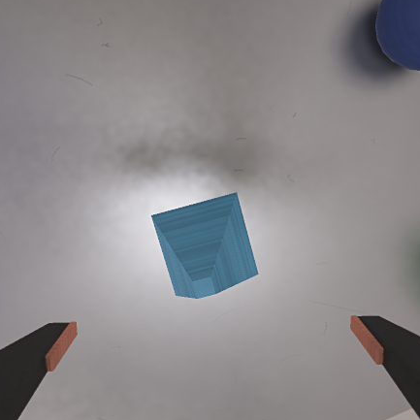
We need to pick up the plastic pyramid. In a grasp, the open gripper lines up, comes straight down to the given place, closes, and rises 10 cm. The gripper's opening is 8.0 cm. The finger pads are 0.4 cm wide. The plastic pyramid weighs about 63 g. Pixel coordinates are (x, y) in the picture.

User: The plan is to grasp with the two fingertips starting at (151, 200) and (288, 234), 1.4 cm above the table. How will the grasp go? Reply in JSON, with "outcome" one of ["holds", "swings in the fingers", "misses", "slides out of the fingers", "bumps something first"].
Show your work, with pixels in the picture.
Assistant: Way in: clear.
The fingers overlap it by 1.8 cm from their tips.
They meet a corner or a slope.
That's too steep for friction to hold.
Answer: {"outcome": "slides out of the fingers"}
